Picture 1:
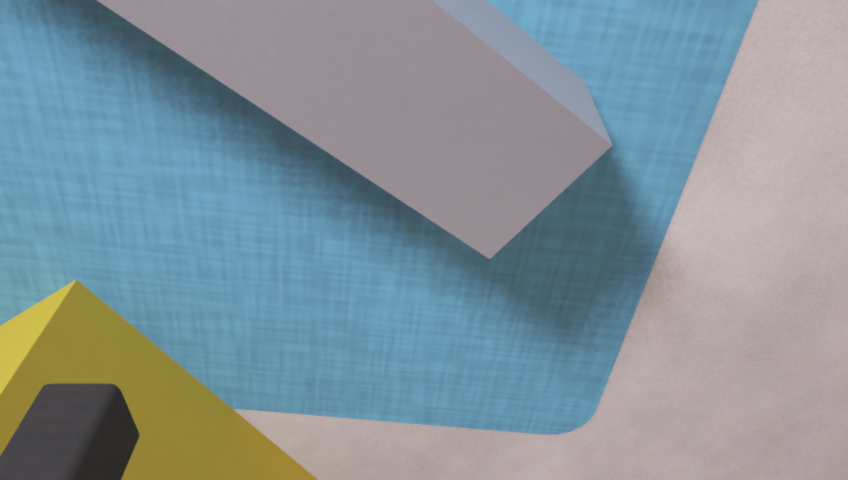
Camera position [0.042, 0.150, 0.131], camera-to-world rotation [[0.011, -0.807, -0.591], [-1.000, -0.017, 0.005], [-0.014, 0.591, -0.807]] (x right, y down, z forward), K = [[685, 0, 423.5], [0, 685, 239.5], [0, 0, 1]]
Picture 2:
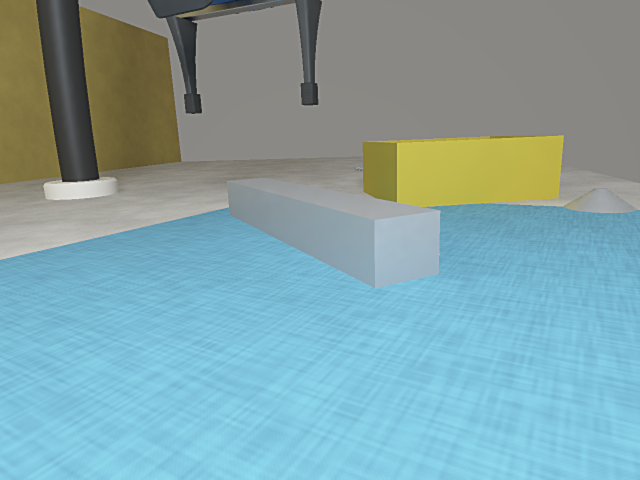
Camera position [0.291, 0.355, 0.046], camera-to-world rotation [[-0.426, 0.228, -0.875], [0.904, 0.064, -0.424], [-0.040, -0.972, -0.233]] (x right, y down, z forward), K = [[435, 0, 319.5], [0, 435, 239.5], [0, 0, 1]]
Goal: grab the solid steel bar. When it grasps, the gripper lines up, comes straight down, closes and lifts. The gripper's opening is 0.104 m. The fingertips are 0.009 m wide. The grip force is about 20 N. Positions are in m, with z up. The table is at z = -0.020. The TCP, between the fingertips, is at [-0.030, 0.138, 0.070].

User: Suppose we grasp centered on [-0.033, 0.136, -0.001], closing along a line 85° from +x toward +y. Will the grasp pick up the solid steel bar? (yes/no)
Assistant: no
